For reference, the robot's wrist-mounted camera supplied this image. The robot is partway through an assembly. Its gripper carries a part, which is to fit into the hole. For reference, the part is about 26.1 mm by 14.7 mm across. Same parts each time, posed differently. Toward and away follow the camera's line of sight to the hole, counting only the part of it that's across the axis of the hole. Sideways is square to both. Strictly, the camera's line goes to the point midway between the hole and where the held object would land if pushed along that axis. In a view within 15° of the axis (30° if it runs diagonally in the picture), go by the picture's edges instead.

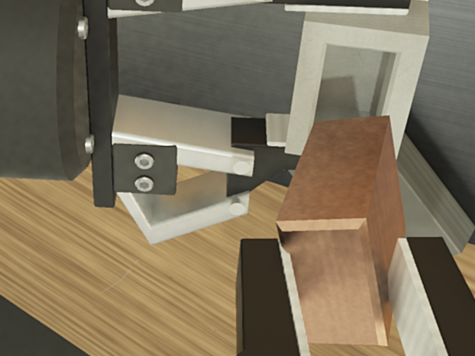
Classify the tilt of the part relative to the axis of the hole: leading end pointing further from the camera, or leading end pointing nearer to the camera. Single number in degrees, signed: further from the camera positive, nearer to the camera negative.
9
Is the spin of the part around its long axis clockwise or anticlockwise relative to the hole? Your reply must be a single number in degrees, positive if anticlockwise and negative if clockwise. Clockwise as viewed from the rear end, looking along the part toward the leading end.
19
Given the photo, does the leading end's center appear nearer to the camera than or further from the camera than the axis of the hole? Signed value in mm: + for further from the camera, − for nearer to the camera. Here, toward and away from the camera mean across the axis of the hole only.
-4
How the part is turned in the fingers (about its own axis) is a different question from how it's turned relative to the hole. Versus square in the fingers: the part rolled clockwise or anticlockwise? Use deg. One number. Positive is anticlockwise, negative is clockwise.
16
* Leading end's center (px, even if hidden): (361, 172)
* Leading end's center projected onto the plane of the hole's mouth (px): (367, 87)

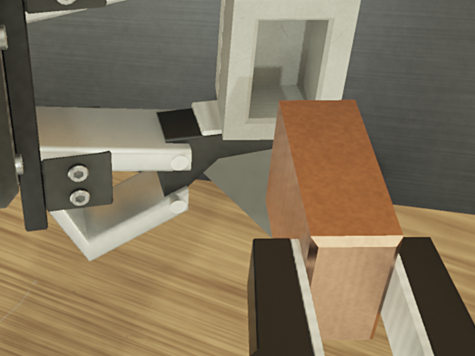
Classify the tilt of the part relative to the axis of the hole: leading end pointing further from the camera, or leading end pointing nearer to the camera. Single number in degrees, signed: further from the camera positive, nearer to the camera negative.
0
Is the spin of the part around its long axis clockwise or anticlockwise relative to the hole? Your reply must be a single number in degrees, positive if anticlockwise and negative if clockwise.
0
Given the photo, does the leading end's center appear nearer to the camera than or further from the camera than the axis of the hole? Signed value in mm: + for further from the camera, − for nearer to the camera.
0
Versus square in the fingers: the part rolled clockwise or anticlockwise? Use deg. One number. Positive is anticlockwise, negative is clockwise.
0
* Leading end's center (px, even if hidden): (307, 148)
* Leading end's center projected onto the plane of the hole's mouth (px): (287, 73)

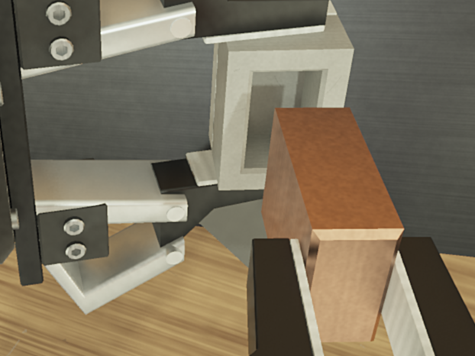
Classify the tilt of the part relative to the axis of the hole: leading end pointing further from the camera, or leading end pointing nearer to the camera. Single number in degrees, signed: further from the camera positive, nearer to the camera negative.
2
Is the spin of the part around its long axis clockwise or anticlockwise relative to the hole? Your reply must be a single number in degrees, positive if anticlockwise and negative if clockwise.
-1
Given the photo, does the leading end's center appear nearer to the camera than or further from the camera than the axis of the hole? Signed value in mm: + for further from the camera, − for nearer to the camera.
-5
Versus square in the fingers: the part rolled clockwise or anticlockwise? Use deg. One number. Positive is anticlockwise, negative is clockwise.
-1
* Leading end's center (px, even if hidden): (302, 158)
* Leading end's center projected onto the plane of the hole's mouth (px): (284, 103)

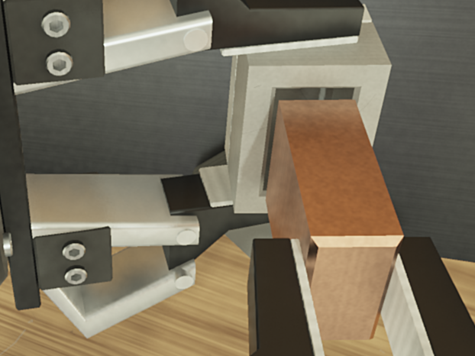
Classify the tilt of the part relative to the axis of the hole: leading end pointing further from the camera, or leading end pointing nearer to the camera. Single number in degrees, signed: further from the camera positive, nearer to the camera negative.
0
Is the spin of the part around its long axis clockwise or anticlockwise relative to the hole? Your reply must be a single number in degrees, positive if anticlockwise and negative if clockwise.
0
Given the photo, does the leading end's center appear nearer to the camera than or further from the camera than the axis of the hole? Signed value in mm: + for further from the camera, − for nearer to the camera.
0
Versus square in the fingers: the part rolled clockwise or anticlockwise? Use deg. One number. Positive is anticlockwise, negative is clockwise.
0
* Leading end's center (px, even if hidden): (307, 148)
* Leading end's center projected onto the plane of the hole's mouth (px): (305, 144)

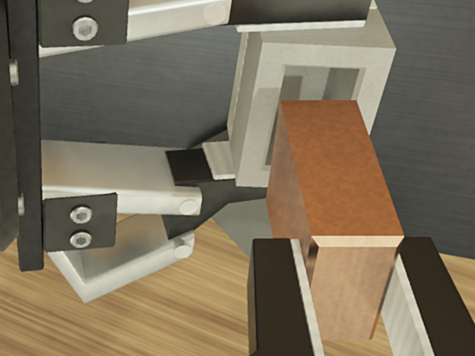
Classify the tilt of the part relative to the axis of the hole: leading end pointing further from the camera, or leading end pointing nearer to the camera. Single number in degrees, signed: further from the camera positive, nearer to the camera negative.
0
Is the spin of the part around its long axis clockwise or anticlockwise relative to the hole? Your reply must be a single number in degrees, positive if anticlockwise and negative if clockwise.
3
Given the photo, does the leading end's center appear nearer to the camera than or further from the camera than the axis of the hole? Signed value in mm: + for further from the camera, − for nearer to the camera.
-3
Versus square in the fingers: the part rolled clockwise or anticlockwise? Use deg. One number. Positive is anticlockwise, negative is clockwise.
0
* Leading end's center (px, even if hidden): (308, 148)
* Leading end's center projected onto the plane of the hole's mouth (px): (299, 115)
